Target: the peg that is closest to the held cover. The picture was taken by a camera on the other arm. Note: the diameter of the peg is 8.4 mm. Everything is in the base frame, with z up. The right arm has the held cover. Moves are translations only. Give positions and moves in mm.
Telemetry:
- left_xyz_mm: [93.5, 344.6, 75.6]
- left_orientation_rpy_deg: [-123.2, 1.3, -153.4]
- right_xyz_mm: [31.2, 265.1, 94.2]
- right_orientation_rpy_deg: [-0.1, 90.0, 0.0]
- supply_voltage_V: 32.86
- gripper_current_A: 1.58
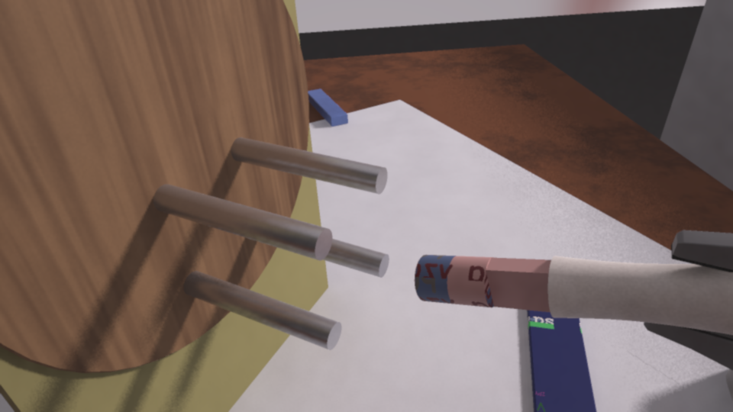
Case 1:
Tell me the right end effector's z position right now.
94.2 mm

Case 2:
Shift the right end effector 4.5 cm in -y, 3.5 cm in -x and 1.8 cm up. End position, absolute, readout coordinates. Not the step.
[-3.8, 220.1, 112.2]

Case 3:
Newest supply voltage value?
32.86 V
